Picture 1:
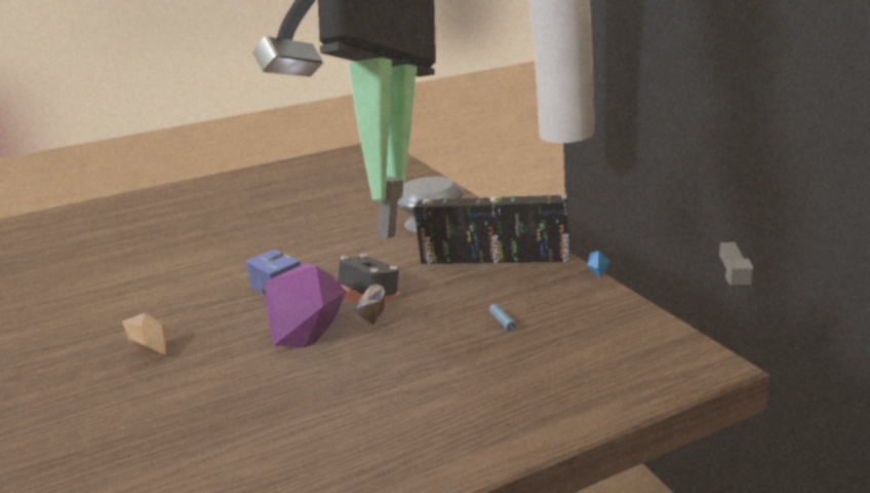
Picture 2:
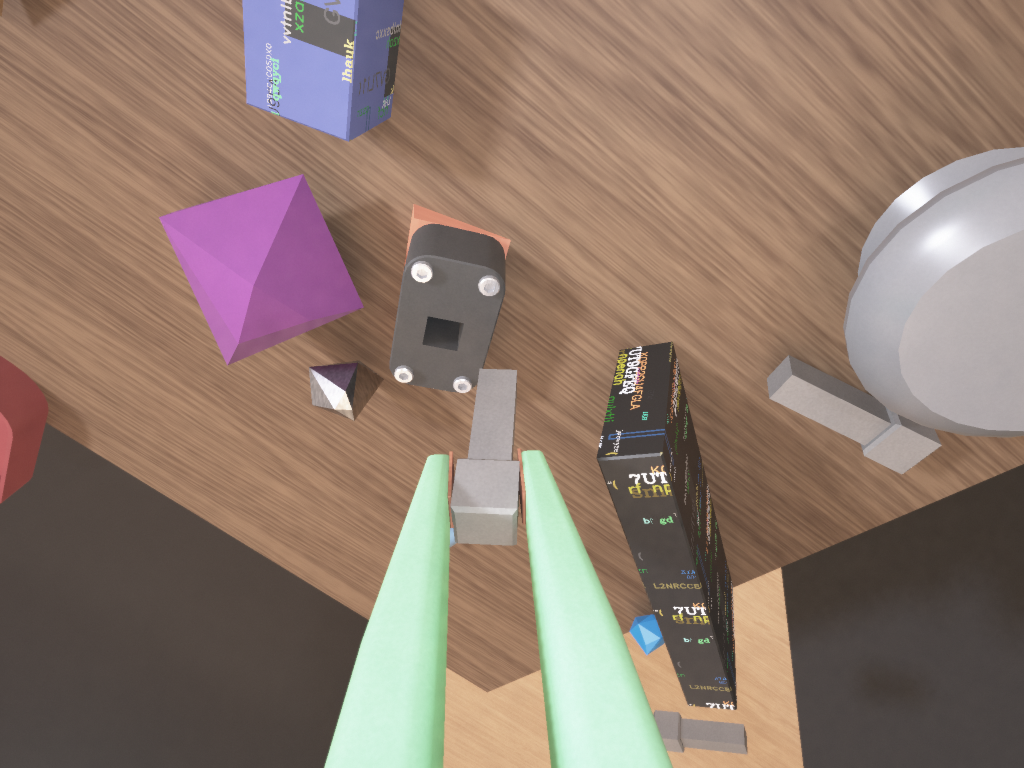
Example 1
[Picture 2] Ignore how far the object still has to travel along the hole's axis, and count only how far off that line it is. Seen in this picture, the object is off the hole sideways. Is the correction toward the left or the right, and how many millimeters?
Toward the left, 18 mm
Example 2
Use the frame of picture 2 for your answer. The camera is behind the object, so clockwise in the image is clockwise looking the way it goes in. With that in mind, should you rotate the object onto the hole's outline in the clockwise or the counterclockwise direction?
Rotate it in the clockwise direction.
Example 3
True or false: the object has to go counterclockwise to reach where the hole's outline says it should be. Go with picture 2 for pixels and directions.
False.
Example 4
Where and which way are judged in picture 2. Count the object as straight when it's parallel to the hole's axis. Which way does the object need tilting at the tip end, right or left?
Left
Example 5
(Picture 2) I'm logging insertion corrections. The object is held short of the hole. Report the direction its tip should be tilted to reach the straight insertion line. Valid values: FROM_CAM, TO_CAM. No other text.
FROM_CAM
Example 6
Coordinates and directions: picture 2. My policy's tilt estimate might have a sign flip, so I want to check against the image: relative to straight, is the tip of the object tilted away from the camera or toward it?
The tip is tilted toward the camera.
